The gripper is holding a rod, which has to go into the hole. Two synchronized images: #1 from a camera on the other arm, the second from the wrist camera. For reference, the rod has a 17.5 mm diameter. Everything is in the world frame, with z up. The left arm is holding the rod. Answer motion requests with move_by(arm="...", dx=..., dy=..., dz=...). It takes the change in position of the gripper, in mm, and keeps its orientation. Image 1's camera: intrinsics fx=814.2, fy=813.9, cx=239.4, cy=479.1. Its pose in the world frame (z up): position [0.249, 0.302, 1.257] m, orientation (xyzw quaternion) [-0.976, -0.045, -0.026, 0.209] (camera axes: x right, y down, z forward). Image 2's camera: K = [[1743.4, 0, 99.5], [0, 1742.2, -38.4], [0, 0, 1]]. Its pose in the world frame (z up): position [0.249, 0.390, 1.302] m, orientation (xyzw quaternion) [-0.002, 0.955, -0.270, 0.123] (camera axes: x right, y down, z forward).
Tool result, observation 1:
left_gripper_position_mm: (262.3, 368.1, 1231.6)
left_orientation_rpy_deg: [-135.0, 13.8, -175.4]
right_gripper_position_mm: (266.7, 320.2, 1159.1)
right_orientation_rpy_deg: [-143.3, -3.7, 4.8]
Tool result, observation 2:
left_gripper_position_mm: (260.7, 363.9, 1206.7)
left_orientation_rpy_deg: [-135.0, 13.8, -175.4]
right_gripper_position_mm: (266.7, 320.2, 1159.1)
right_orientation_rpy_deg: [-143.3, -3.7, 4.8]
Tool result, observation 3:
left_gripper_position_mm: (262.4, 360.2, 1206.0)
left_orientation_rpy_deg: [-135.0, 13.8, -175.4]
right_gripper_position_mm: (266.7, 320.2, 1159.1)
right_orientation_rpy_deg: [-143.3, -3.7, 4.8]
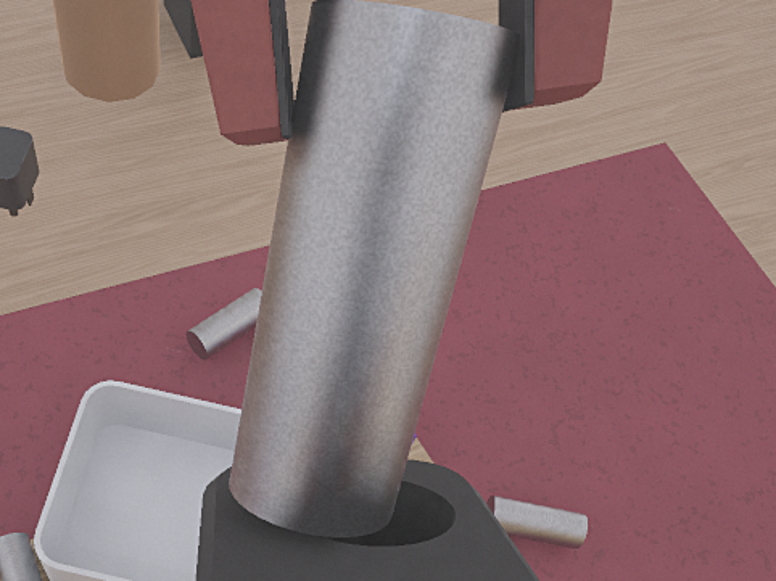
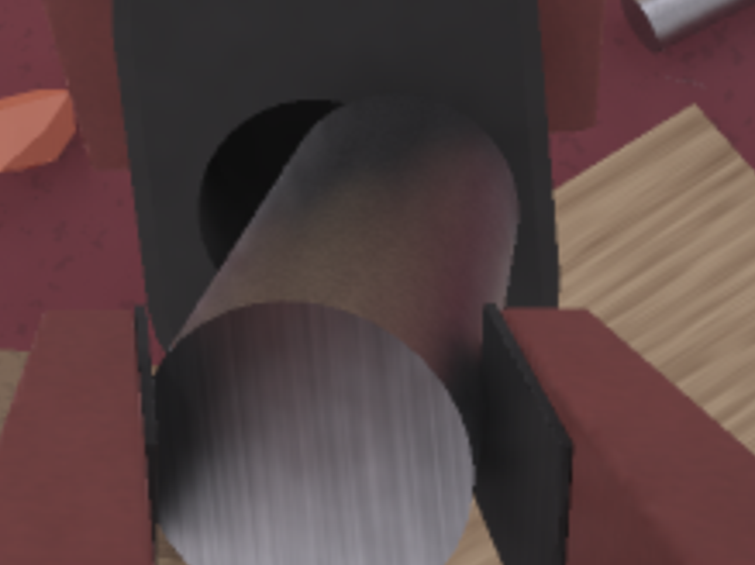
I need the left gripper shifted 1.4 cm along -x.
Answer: move_by(arm="left", dx=-14.0, dy=0.0, dz=0.0)
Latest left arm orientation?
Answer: [-135.0, 13.8, -175.4]
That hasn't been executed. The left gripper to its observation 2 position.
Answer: move_by(arm="left", dx=-1.7, dy=3.7, dz=0.7)
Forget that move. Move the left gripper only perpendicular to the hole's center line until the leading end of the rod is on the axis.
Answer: move_by(arm="left", dx=6.4, dy=1.0, dz=0.0)
